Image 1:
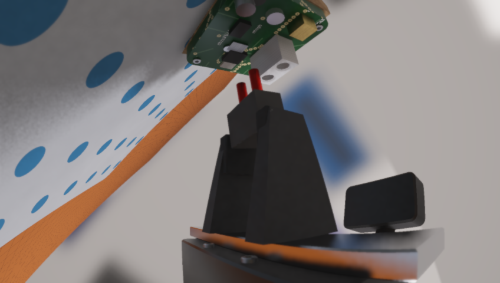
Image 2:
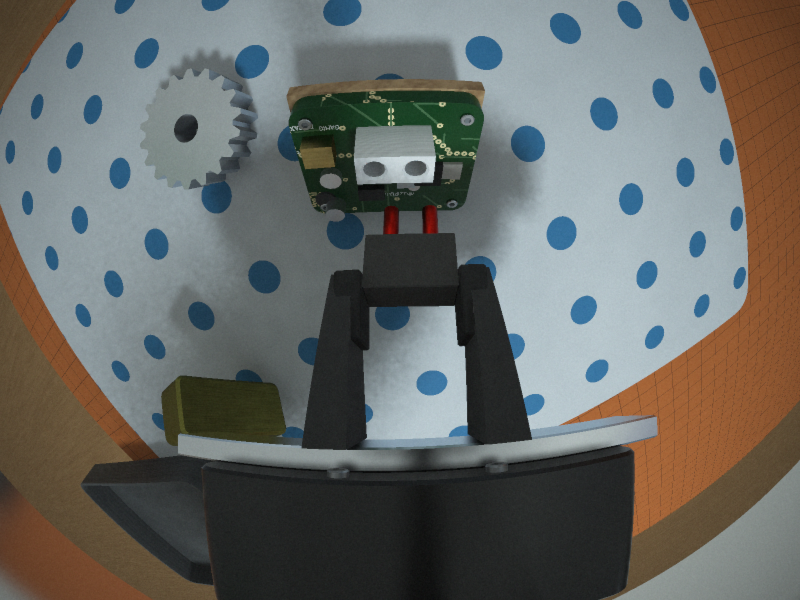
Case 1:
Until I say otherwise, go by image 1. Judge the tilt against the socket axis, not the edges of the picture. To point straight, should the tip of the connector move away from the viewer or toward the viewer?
toward

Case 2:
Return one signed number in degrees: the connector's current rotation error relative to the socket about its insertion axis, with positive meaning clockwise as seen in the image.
-3

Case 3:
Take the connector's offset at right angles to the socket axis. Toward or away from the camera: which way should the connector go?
Away from the camera

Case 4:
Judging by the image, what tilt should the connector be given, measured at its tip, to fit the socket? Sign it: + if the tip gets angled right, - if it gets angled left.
2°

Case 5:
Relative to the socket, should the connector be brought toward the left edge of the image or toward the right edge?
It should be brought toward the right edge.
